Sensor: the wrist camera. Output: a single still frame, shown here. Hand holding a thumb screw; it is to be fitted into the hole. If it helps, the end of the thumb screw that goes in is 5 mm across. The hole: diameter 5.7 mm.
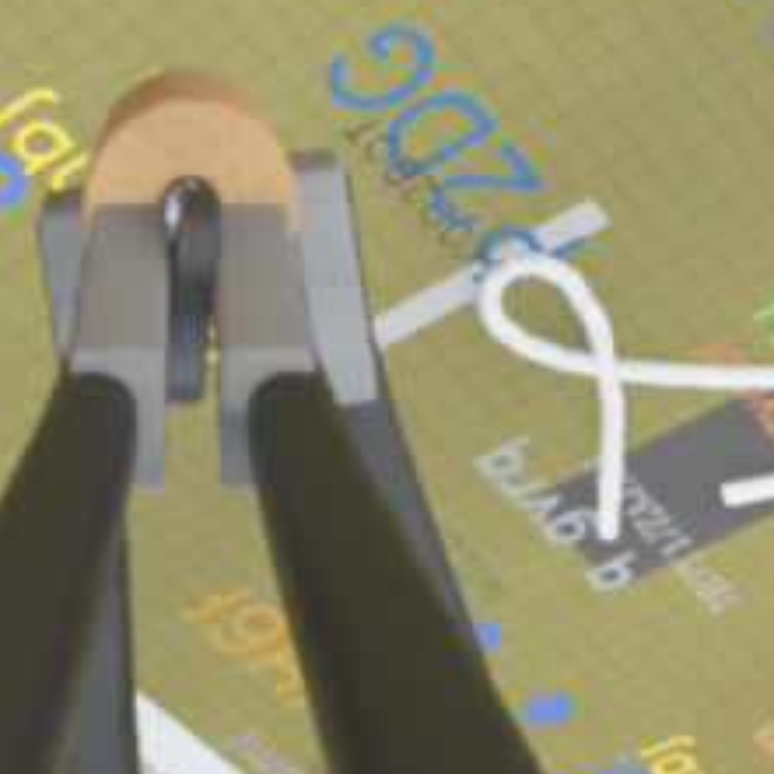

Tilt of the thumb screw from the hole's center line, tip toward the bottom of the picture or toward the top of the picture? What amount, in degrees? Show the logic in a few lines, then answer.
Tip at (189, 206)
20 mm back along its center line: (190, 310)
If it were straight, that would be at (193, 260)
The difference has a component of 50.8 px toward the bottom of the picture
At about 13.03 px/mm, that's 50.8 / 13.03 = 3.9 mm
Its rear end leans asin(3.9 / 20) = 11° that way, so its tip points toward the top of the picture
Answer: Up, 11°
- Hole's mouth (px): (189, 207)
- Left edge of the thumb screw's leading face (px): (163, 206)
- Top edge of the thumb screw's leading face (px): (189, 181)
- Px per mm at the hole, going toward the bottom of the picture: 11.0
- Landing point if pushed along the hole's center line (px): (189, 205)
